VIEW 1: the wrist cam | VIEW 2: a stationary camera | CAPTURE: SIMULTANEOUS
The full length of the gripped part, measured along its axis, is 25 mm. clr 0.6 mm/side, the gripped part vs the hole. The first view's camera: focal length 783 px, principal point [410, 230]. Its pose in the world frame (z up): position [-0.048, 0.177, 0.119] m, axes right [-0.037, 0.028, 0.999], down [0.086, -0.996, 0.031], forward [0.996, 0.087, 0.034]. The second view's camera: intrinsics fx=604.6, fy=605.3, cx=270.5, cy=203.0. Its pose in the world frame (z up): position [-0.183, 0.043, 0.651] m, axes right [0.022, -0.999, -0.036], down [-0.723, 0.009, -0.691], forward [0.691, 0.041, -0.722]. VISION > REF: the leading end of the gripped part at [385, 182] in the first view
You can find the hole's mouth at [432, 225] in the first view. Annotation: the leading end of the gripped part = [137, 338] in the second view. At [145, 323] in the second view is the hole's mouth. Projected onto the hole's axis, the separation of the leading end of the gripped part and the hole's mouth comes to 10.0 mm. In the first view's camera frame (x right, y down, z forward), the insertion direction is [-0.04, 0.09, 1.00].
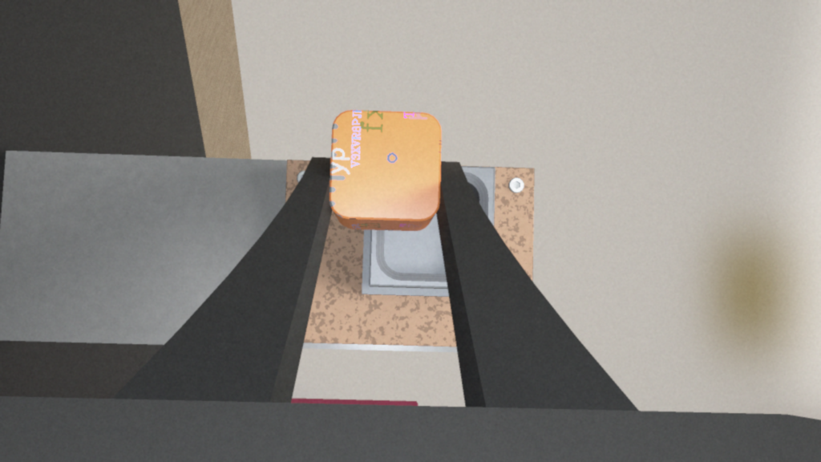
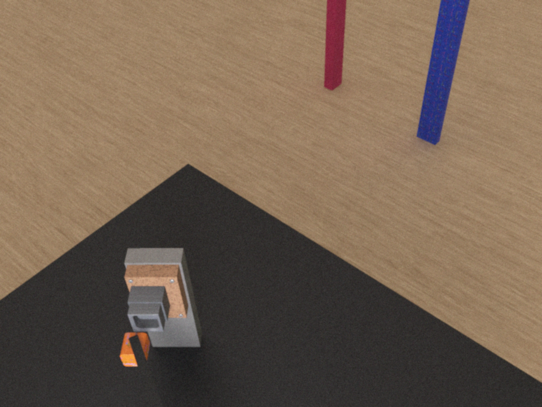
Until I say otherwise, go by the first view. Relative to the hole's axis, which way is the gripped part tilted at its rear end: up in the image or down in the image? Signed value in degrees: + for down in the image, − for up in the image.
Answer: 0
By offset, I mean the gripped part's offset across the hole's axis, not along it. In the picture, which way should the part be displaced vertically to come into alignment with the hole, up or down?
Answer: Down
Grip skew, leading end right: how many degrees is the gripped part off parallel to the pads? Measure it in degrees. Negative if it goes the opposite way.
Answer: 0
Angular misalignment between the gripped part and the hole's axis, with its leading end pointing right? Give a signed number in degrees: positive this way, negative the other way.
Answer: 0
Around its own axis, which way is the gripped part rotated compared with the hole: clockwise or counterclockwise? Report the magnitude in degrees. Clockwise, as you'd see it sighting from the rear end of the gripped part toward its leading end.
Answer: 0 deg
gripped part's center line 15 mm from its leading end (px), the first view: [385, 172]
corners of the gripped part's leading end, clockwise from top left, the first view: [339, 134], [434, 137], [431, 231], [335, 228]
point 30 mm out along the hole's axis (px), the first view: [441, 212]
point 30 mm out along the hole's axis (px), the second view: [140, 349]
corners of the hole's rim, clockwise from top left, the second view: [131, 316], [155, 316], [159, 329], [136, 329]
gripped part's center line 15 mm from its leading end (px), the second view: [134, 351]
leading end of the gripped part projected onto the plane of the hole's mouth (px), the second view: [139, 329]
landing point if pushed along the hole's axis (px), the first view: [385, 188]
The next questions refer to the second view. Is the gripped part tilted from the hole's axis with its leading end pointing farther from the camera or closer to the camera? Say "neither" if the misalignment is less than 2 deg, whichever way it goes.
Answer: neither
